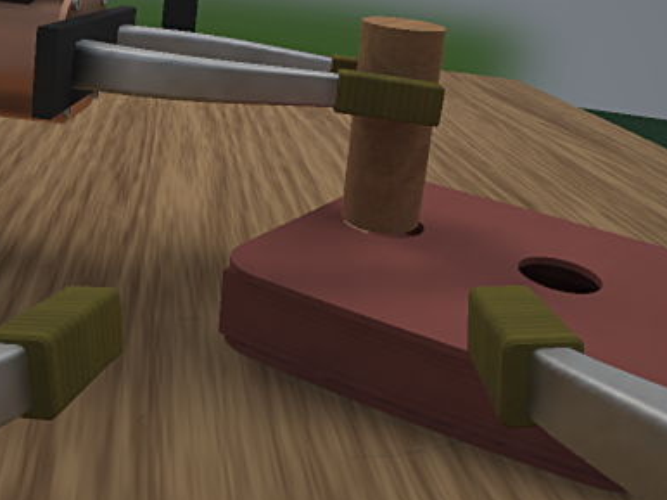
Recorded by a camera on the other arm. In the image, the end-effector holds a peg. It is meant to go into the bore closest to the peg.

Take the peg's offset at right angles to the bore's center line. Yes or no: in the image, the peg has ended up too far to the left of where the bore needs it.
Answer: Yes
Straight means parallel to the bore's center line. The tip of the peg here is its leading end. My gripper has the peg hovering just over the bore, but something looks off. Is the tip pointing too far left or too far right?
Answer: Too far right.
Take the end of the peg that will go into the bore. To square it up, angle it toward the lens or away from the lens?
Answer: Toward the lens
